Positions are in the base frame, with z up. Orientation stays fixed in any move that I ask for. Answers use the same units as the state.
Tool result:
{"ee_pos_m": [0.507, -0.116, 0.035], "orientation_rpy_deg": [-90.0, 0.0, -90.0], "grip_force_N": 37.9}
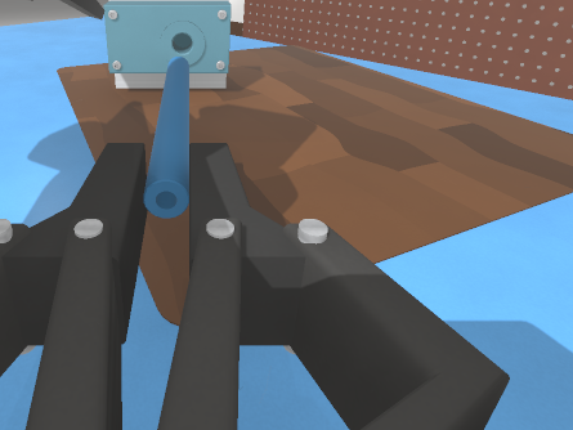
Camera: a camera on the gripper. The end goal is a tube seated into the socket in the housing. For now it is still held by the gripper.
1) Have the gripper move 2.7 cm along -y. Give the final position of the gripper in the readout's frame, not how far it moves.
[0.507, -0.143, 0.035]

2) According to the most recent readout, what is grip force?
37.9 N
